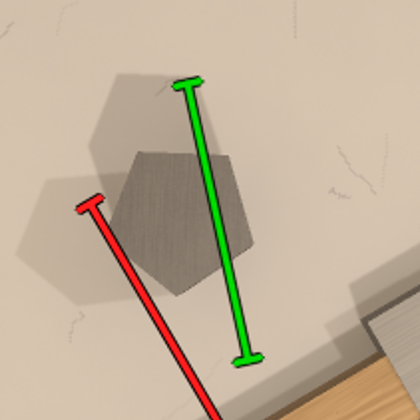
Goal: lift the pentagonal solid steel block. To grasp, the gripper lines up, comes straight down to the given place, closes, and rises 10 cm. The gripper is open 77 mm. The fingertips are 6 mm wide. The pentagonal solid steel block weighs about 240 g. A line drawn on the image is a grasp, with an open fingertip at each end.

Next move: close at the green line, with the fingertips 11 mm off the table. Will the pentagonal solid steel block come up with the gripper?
Yes.
